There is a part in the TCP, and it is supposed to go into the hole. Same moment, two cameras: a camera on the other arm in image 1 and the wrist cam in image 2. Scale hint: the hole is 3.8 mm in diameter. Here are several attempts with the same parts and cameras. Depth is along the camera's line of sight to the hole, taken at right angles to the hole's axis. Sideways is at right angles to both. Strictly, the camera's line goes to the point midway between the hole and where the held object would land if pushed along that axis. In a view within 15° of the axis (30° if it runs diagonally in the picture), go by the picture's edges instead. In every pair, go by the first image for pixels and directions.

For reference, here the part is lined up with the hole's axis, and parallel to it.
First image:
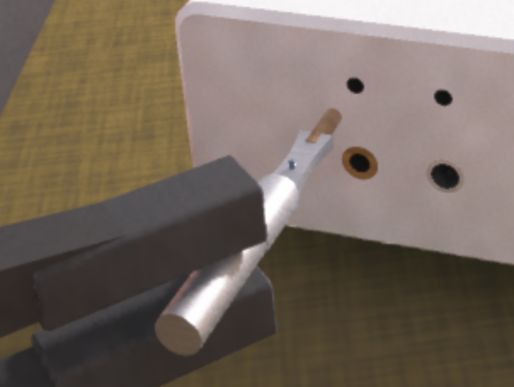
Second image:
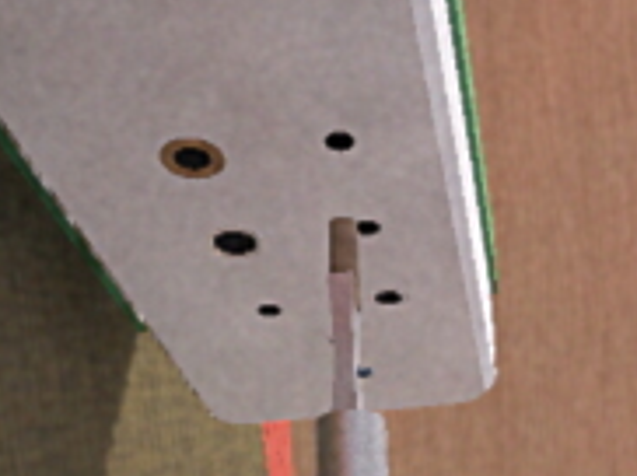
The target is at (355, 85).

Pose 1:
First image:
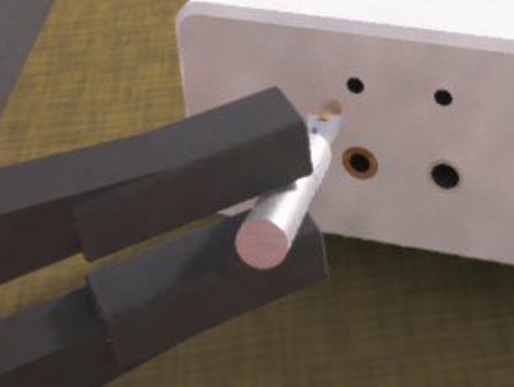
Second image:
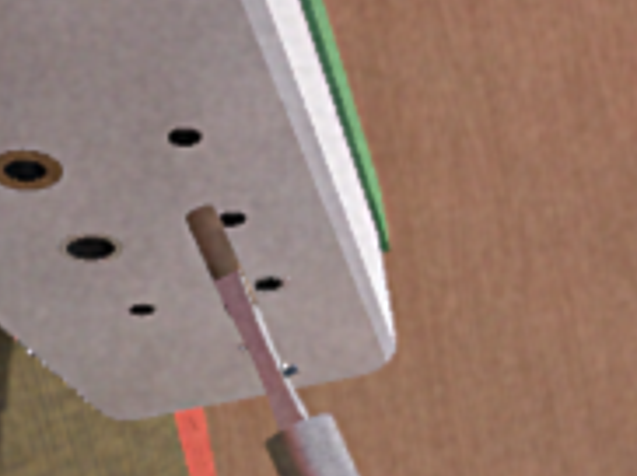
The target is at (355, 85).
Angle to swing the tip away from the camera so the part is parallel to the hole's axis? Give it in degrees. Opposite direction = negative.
-18
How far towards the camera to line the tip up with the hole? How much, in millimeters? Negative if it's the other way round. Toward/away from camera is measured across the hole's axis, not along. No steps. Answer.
-0.1
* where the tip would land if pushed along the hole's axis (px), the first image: (351, 82)
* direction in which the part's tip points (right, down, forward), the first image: [0.07, -0.19, 0.98]

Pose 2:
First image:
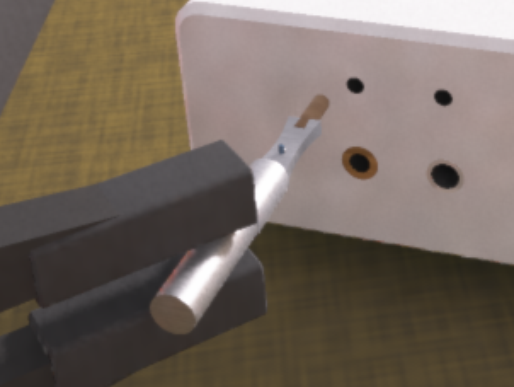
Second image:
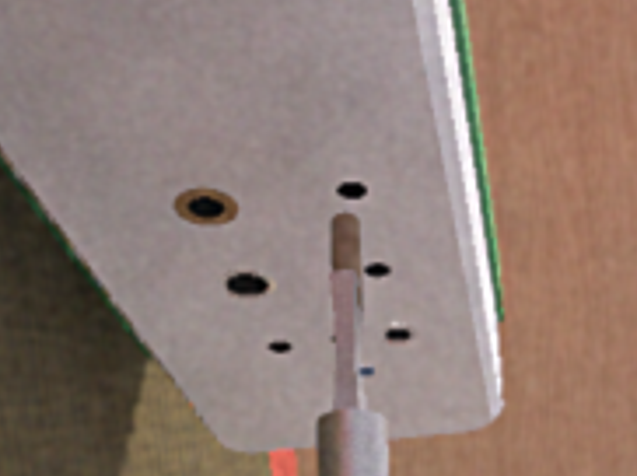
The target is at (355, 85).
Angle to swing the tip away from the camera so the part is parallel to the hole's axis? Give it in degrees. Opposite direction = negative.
0
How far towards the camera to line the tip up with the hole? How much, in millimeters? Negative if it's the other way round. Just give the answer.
2.6
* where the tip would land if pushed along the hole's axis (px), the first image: (335, 83)
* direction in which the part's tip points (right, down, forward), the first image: [0.27, -0.41, 0.87]

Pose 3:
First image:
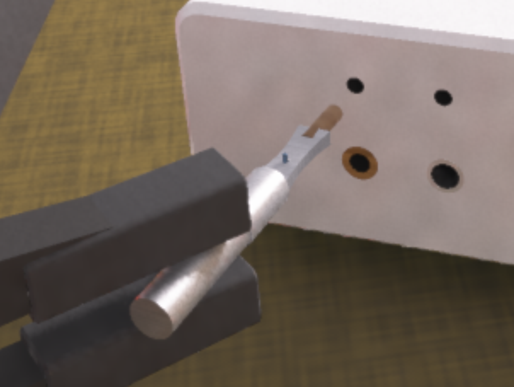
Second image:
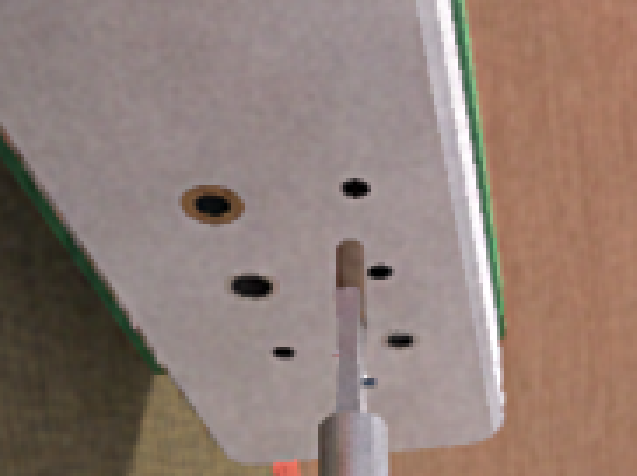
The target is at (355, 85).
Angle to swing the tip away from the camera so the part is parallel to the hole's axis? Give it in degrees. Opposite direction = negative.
3
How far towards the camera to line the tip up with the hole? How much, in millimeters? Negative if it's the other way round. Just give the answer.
1.0
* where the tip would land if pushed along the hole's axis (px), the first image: (351, 88)
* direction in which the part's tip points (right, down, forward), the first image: [0.37, -0.39, 0.85]

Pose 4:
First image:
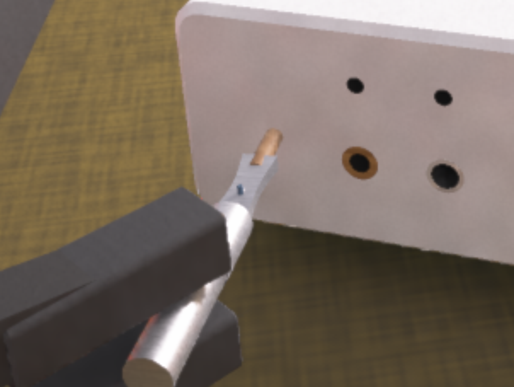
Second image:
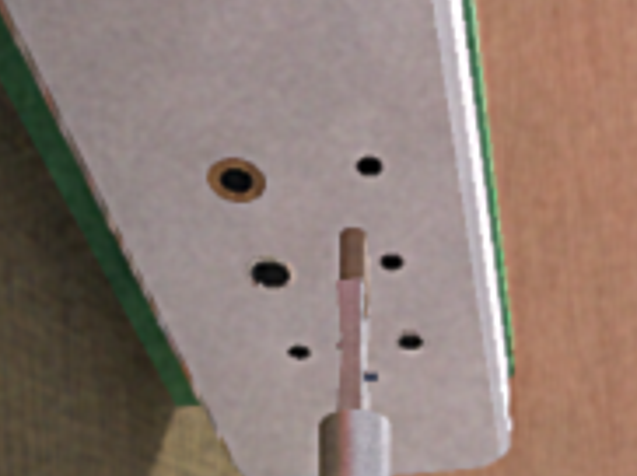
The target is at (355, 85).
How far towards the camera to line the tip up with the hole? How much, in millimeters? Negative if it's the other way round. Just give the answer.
5.0
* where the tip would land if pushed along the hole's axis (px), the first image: (316, 81)
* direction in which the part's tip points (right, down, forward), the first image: [0.16, -0.42, 0.90]
